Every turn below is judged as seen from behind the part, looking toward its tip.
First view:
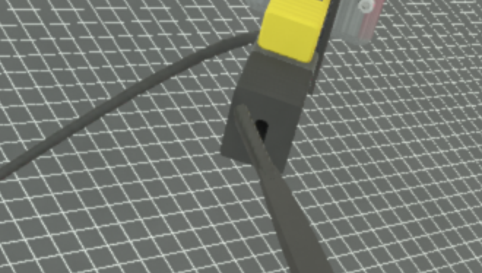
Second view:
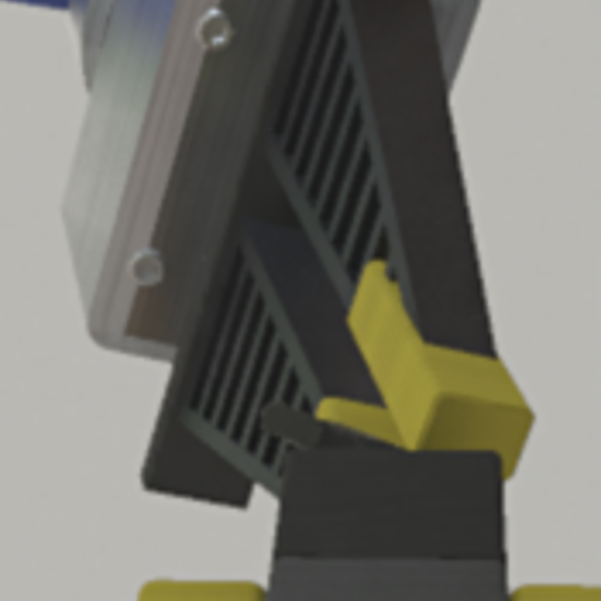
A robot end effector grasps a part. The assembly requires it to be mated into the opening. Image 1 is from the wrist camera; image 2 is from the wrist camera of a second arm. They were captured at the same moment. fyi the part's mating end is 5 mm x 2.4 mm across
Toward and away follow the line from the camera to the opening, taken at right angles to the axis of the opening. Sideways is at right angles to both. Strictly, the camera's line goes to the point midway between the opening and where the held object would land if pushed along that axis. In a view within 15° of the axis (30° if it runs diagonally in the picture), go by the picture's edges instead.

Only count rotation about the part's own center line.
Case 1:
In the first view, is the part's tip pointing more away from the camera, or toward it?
Away

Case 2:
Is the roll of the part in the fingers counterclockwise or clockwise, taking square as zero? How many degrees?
Clockwise, 3°

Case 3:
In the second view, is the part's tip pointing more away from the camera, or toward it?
Toward
